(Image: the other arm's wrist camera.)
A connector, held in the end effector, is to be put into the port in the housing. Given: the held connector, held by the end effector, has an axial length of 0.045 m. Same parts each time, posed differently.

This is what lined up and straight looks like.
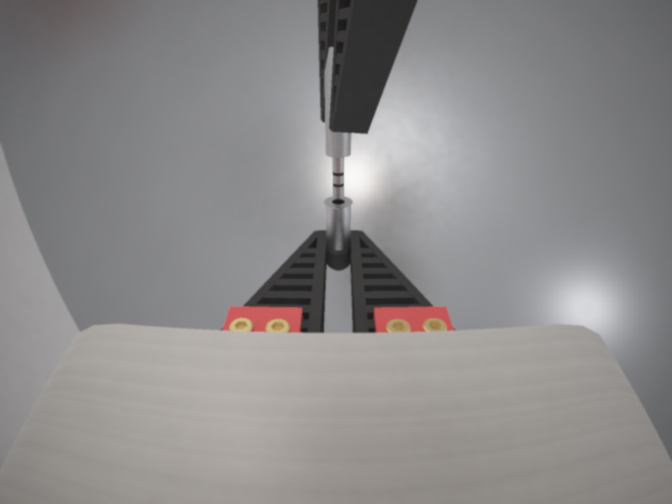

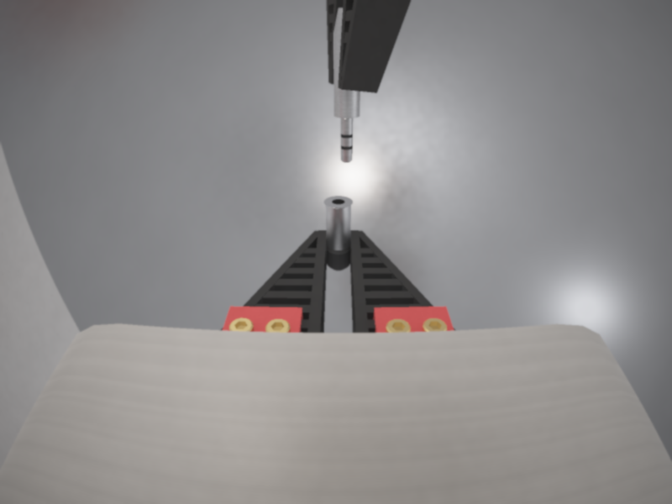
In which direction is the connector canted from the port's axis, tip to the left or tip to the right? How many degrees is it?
0°
